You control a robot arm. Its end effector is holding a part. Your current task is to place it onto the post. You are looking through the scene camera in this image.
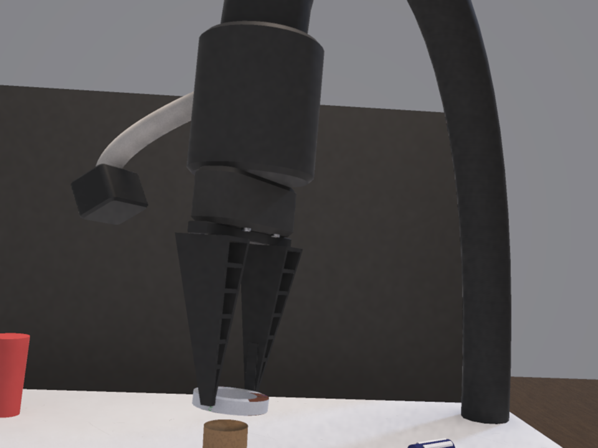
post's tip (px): [225, 425]
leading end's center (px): [229, 407]
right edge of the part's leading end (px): [267, 411]
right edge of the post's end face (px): [248, 425]
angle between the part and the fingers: 2°
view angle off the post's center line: 75°
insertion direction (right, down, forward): [-0.05, 1.00, -0.02]
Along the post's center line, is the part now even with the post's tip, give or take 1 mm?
no
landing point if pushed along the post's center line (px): [229, 420]
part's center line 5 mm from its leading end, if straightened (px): [230, 397]
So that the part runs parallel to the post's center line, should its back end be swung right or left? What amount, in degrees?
left, 5°
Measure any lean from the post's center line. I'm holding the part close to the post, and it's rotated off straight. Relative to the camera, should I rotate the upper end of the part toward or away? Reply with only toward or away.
toward
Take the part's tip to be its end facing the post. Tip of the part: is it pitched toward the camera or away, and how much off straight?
Toward, 3°
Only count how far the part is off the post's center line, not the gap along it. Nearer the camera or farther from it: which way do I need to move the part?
Nearer the camera.
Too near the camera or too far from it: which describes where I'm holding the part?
Too far from it.
